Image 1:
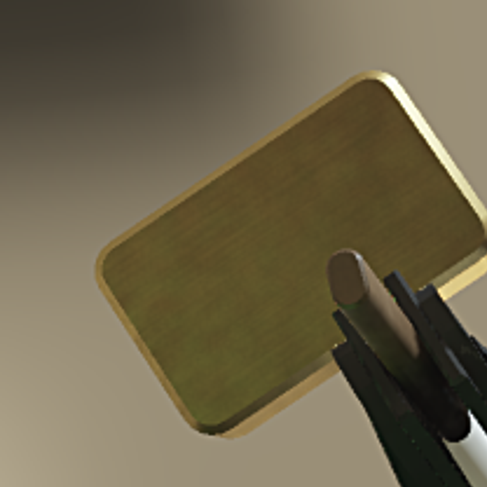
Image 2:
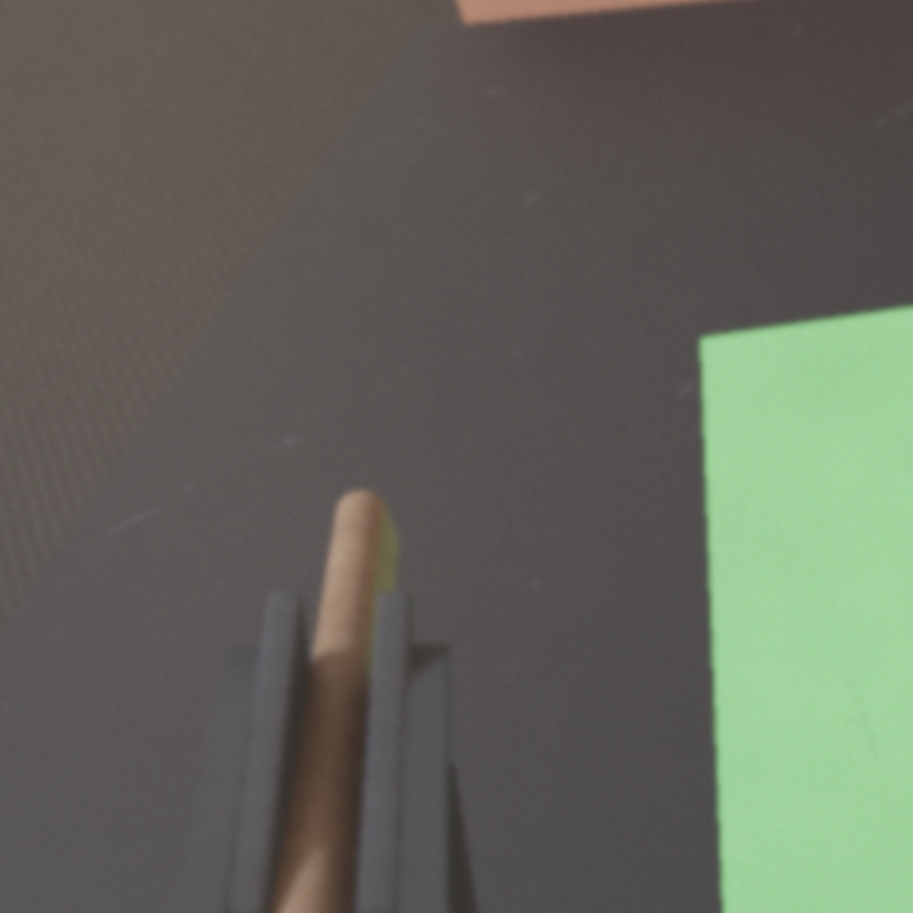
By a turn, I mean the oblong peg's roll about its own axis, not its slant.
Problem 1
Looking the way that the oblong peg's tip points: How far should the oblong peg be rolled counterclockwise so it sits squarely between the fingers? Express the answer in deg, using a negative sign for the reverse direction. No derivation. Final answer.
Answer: -17
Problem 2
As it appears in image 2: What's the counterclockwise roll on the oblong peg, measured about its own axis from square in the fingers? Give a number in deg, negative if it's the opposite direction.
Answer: 17
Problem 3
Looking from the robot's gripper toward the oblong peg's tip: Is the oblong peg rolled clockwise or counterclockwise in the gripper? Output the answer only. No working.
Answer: Counterclockwise
